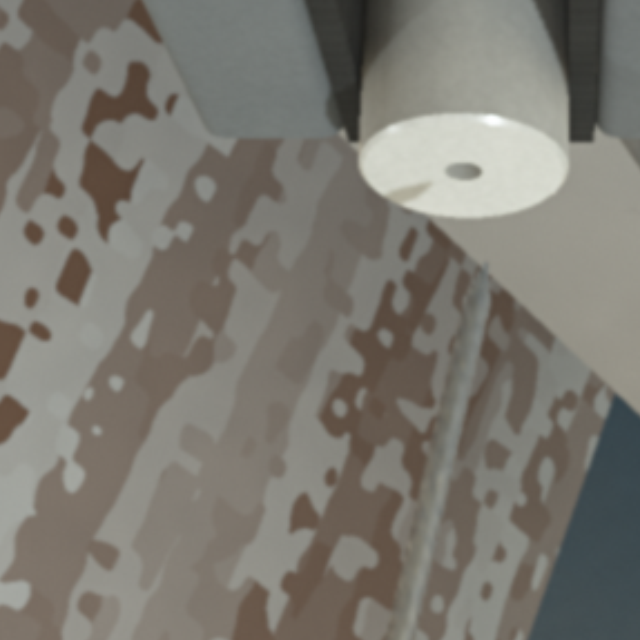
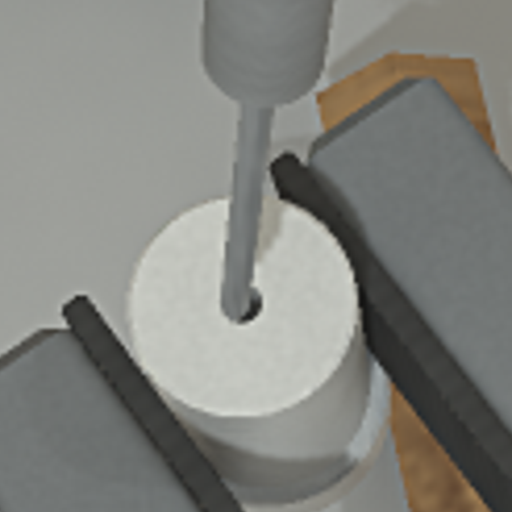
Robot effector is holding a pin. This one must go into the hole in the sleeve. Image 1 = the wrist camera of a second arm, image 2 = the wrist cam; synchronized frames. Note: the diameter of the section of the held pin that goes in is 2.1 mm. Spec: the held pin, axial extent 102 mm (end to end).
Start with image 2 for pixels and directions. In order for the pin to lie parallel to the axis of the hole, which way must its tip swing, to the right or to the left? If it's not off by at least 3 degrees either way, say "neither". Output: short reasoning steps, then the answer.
Tip at [232, 321]
30 mm back along its center line: [254, 130]
If it were straight, that would be at [197, 209]
The difference has a component of 54.5 px to the right
At about 15.97 px/mm, that's 54.5 / 15.97 = 3.4 mm
Its rear end leans asin(3.4 / 30) = 7° that way, so its tip points to the left
So: right

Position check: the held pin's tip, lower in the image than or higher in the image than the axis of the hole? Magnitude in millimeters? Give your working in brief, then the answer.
Tip at [232, 321], hole at [241, 303]
Gap along the axis ≈ 9.7 mm
Pushed straight in, it lands at [242, 352]
Its miss has a component of 48.9 px toward the bottom of the picture
Scale that way ≈ 13.2 px/mm
Offset = 48.9 / 13.2 = 3.7 mm
So: 3.7 mm lower

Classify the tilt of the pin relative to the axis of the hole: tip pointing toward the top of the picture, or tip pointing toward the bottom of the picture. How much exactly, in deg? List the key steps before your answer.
Tip at [232, 321]
30 mm back along its center line: [254, 130]
If it were straight, that would be at [197, 209]
The difference has a component of 82.1 px toward the top of the picture
At about 15.35 px/mm, that's 82.1 / 15.35 = 5.3 mm
Its rear end leans asin(5.3 / 30) = 10° that way, so its tip points toward the bottom of the picture
So: 10 degrees down
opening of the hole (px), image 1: [463, 171]
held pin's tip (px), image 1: [485, 262]
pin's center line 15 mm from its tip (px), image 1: [444, 443]
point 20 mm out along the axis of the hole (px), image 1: [458, 399]
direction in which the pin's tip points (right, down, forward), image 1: [0.20, -0.94, 0.27]
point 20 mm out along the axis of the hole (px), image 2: [220, 233]
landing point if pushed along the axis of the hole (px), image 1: [487, 153]
